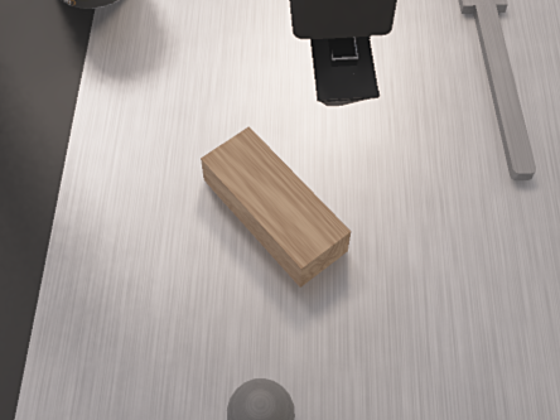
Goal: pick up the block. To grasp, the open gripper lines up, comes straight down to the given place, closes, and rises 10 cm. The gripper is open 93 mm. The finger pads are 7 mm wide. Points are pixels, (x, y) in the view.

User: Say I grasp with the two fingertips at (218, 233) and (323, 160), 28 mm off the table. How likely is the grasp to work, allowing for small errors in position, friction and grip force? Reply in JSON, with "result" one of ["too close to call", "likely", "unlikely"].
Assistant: {"result": "too close to call"}
